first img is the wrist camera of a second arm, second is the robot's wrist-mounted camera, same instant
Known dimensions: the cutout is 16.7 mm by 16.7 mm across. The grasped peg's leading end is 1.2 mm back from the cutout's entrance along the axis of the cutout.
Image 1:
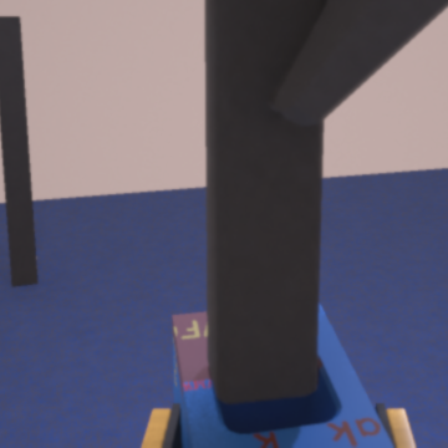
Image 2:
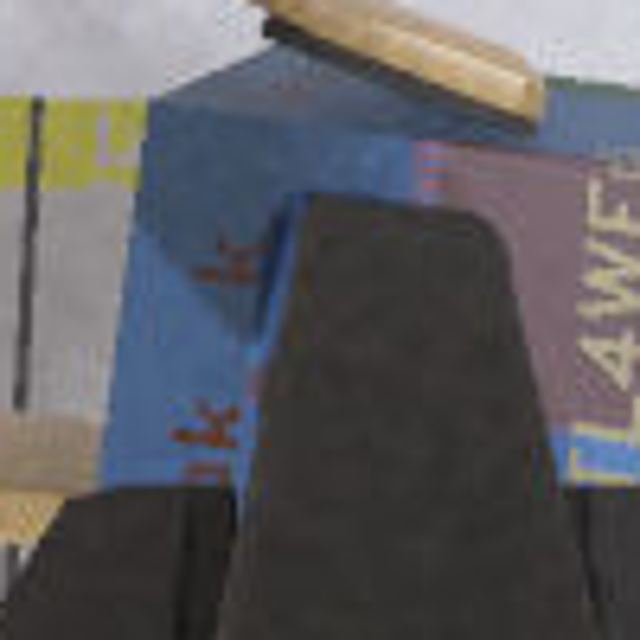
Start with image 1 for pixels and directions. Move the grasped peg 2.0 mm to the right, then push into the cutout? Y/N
No. Swing the grasped peg's back end 9 degrees toward the viewer, pivoting on its tip. Then make that move, and push it straight in.
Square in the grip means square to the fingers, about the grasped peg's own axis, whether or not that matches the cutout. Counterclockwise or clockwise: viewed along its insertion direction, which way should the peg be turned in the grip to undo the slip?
It should be turned counterclockwise in the grip.
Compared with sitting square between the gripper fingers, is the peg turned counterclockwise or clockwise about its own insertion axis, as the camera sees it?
Clockwise
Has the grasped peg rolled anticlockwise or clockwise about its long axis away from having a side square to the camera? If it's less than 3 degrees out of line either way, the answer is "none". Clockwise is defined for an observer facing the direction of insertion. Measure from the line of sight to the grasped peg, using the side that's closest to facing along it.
anticlockwise
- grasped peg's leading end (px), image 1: (259, 376)
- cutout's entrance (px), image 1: (272, 385)
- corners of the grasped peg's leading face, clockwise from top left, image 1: (211, 359), (291, 351), (313, 395), (222, 405)
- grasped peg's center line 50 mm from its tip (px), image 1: (263, 41)
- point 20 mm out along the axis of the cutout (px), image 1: (276, 269)
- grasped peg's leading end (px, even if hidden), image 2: (390, 314)
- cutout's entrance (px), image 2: (377, 336)
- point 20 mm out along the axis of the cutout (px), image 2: (326, 409)
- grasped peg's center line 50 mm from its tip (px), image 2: (392, 587)
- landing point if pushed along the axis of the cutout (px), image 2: (393, 311)
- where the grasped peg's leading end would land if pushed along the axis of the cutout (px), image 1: (259, 383)
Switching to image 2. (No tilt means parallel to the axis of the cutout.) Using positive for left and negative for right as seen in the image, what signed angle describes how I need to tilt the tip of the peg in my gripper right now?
-9°
